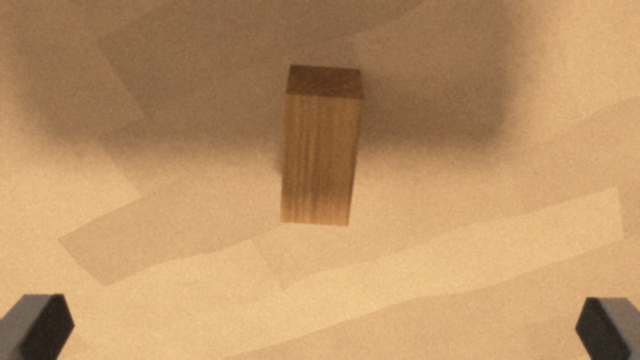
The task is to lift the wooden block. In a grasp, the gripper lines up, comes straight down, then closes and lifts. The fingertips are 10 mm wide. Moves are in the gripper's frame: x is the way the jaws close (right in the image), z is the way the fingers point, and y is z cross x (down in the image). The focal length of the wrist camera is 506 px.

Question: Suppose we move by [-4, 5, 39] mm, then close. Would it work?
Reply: No.

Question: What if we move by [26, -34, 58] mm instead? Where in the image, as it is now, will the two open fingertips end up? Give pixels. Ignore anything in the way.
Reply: [223, 65] and [618, 66]
